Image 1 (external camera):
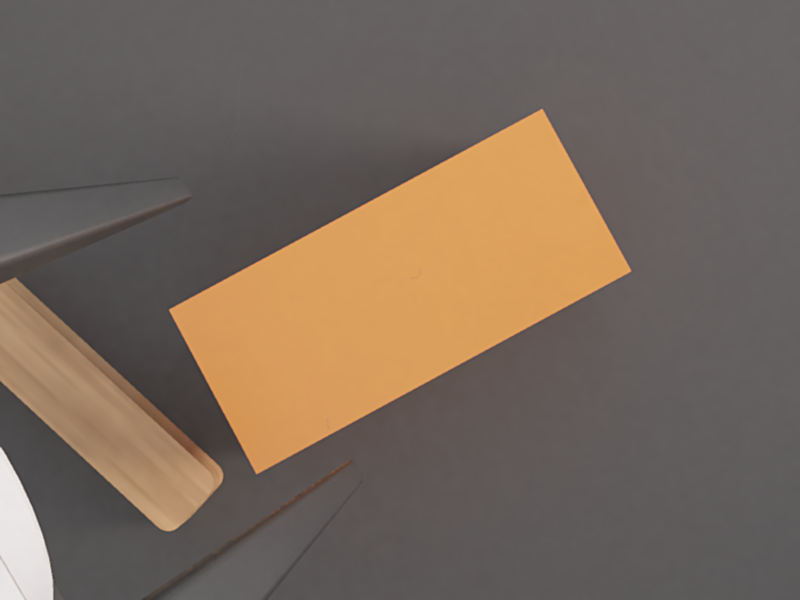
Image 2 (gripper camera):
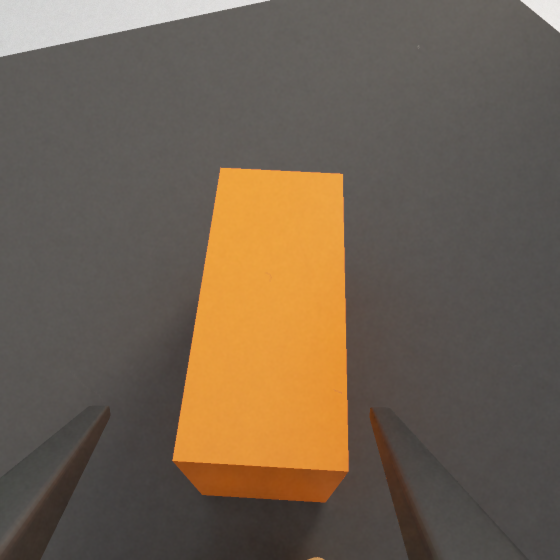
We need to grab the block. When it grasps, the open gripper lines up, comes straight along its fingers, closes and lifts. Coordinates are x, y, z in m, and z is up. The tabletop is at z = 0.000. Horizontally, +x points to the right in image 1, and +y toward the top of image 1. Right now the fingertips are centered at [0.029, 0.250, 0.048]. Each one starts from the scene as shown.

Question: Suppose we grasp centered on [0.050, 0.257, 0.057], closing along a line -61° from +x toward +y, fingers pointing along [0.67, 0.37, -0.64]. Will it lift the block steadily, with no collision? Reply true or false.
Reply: true

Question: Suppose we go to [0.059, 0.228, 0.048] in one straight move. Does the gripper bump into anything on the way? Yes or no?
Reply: Yes

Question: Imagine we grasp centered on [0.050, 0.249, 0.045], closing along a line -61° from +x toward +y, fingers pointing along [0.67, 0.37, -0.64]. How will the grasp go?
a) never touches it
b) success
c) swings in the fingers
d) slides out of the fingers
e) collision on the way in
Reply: b

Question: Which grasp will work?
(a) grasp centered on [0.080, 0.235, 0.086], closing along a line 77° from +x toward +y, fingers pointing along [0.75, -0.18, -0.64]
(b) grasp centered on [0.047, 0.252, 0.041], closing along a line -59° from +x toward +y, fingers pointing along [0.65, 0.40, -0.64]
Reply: (b)

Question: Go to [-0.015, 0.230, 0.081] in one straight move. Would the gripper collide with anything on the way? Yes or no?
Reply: No

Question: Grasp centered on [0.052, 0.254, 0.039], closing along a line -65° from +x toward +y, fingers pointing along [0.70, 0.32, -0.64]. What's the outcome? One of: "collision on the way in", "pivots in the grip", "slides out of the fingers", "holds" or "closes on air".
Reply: holds

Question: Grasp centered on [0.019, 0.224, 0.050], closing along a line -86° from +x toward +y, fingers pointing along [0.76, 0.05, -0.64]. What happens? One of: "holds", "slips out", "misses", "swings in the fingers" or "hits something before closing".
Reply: slips out

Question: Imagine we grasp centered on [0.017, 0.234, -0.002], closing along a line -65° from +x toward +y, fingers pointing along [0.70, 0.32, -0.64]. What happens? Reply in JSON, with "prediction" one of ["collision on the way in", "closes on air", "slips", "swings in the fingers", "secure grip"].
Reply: {"prediction": "collision on the way in"}

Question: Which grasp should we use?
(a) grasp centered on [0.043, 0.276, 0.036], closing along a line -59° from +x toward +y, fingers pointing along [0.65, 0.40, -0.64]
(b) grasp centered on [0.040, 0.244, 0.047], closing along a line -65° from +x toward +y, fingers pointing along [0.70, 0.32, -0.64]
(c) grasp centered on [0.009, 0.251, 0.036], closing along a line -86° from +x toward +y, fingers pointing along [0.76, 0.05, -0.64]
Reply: (b)

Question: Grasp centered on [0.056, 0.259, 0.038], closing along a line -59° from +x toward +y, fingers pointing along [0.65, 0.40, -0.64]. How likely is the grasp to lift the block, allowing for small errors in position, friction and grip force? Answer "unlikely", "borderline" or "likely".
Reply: likely

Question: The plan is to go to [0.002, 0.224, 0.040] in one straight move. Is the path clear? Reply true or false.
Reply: true
